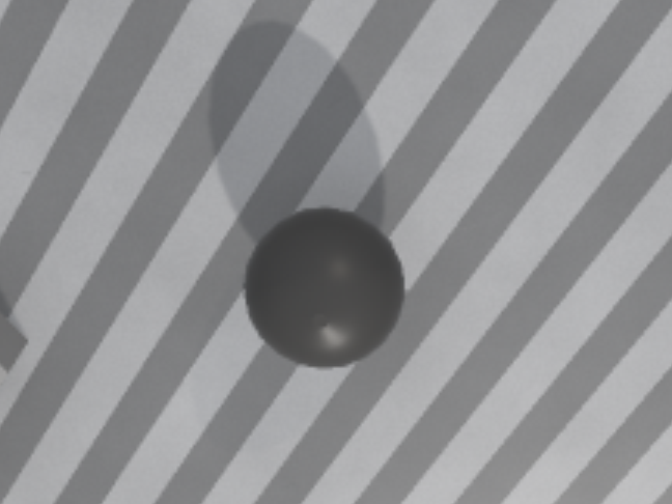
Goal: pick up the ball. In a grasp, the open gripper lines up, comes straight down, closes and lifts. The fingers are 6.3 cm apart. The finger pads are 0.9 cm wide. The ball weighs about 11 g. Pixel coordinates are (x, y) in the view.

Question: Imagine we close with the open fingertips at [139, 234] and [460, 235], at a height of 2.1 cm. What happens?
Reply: It slips out as the fingers close.
